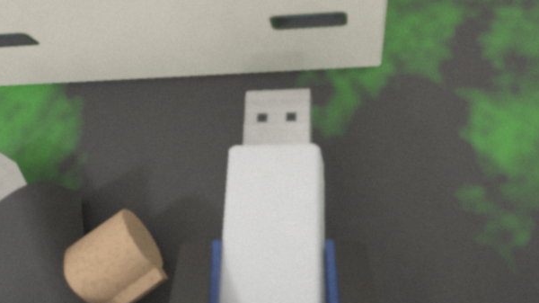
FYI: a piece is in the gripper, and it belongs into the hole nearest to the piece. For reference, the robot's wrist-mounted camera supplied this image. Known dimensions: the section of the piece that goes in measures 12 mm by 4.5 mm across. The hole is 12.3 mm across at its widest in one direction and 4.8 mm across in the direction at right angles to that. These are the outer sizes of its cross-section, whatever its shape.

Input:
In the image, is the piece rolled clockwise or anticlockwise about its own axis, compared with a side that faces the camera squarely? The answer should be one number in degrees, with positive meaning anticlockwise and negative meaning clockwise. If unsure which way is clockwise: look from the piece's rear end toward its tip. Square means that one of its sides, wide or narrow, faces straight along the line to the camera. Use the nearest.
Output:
9
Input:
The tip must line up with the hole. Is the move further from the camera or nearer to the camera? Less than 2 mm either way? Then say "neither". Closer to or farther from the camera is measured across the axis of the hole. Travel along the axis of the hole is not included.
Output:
Nearer
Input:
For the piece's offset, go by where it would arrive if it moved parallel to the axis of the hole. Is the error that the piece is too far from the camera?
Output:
Yes
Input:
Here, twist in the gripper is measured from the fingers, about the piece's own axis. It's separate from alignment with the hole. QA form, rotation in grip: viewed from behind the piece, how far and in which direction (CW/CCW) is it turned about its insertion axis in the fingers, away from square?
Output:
10° CCW
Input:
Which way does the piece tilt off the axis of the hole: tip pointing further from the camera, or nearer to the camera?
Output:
Further
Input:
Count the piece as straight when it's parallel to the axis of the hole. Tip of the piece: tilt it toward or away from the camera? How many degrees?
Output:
Toward, 10°
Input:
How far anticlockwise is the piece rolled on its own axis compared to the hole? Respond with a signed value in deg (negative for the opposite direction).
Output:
1
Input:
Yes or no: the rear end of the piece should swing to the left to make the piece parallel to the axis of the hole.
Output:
No
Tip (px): (279, 94)
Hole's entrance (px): (308, 20)
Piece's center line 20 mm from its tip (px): (276, 198)
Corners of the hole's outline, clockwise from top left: (274, 17), (341, 13), (342, 23), (277, 27)
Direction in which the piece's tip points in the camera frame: [0.05, -0.86, 0.51]
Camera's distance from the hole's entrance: 11.1 cm
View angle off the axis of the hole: 66°
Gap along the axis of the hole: 12.2 mm
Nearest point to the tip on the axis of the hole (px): (310, 83)
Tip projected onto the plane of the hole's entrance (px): (278, 34)
